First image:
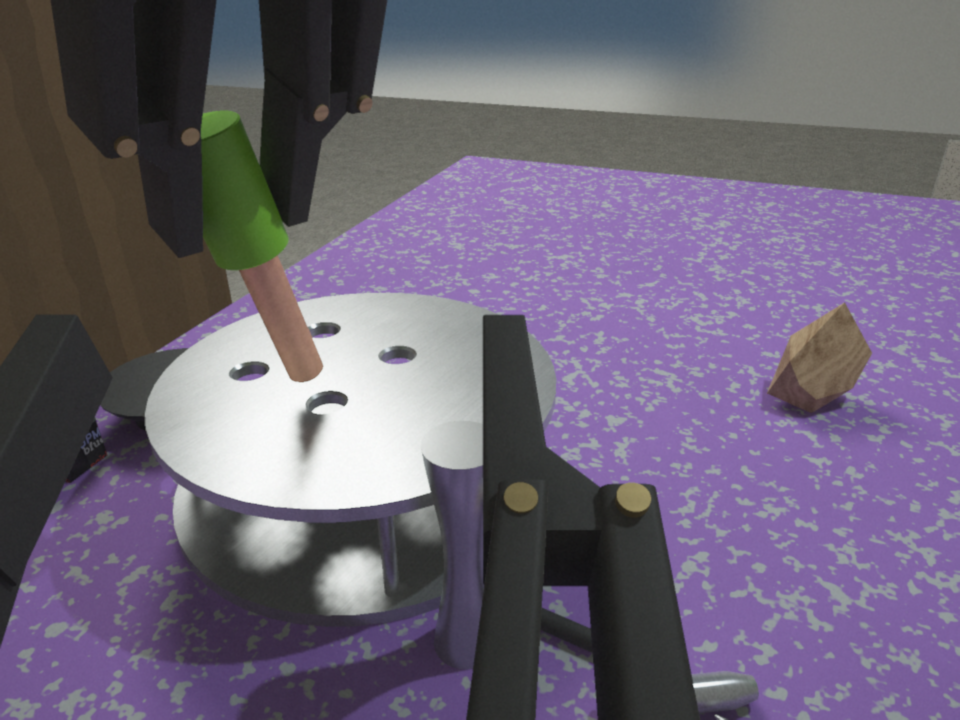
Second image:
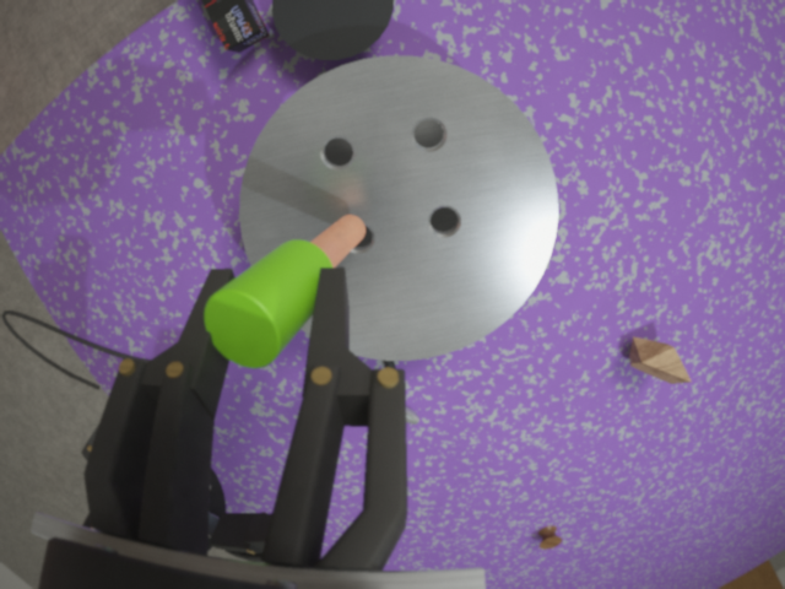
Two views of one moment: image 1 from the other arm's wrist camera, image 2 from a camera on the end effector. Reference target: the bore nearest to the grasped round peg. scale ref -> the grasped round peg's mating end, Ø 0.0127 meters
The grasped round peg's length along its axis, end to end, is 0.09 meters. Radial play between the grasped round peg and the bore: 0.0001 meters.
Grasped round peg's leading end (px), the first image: [307, 372]
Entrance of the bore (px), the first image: [327, 401]
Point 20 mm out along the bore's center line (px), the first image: [320, 351]
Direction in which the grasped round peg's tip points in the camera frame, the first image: [0.18, 0.76, 0.62]
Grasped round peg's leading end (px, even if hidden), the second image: [352, 228]
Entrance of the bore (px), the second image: [358, 238]
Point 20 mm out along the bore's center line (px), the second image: [354, 253]
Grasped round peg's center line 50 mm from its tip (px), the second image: [302, 272]
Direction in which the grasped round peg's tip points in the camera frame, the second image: [0.24, -0.42, 0.88]
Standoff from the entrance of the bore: 9.5 mm
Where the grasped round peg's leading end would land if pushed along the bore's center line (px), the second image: [353, 222]
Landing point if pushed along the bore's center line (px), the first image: [310, 395]

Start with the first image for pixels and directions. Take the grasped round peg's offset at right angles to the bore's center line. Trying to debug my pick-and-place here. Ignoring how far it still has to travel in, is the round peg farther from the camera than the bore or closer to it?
Farther

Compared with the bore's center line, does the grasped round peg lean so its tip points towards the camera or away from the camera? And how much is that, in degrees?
Away, 7°

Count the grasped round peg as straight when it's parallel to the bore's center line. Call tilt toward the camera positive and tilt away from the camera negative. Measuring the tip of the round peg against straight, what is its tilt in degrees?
-7°

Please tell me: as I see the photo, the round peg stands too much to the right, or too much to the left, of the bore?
Too much to the left

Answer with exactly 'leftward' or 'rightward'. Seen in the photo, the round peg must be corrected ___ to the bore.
rightward

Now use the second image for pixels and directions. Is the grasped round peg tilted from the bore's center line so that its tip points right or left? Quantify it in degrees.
Right, 14°

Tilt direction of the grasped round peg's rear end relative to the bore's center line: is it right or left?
Left
